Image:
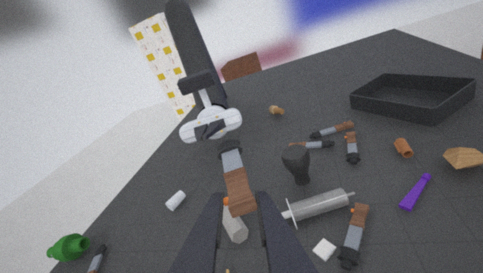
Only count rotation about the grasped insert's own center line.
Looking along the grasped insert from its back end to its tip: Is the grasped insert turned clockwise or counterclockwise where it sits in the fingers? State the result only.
Counterclockwise
